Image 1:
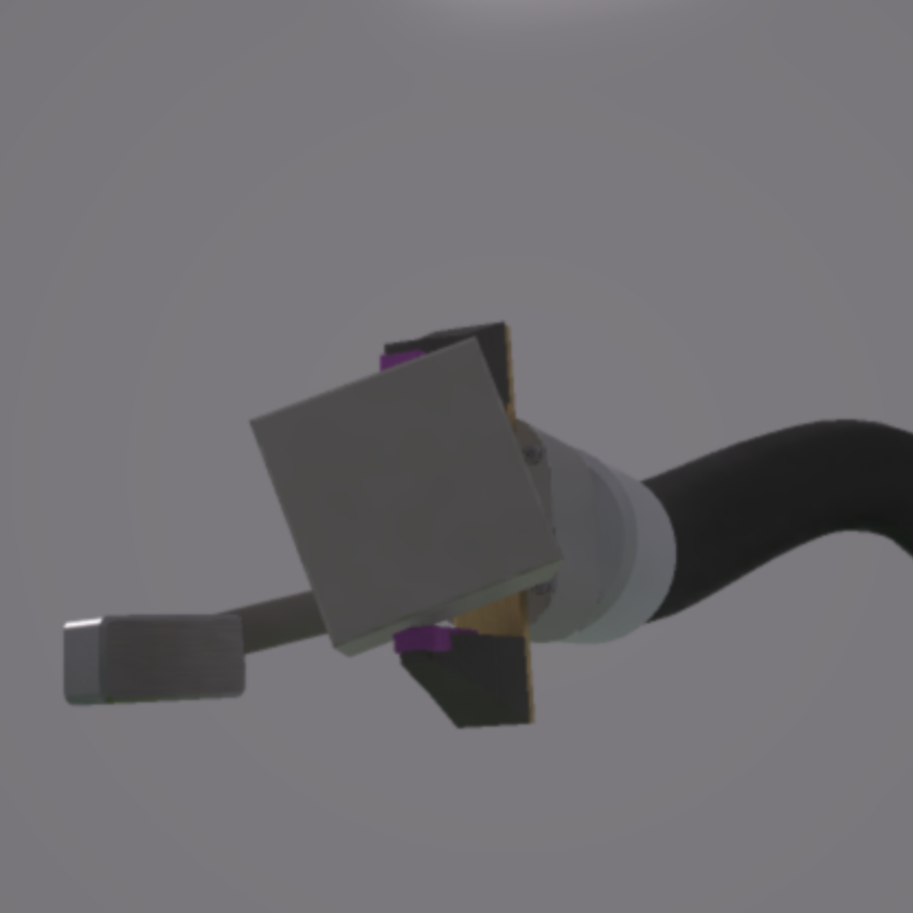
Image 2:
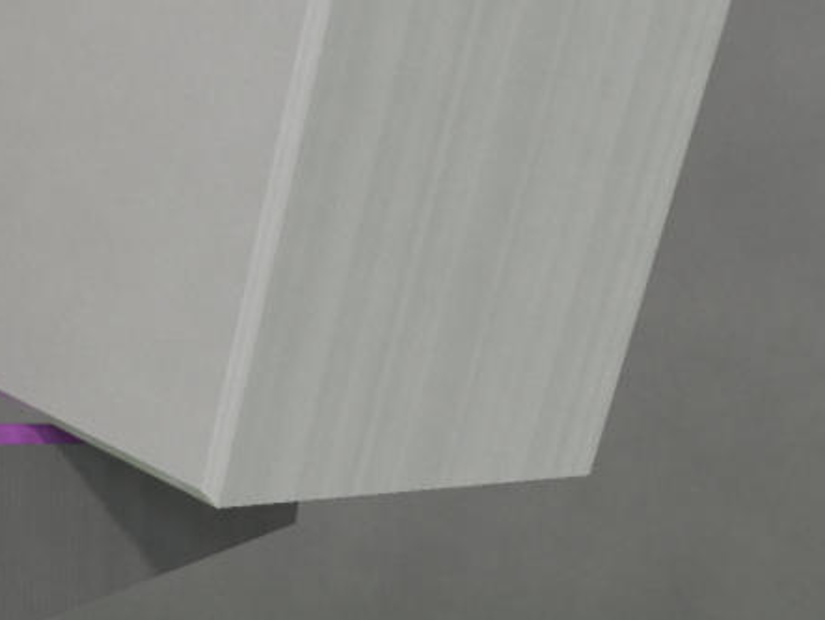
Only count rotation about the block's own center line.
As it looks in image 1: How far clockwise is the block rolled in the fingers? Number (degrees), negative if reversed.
-18
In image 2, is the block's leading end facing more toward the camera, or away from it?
Away
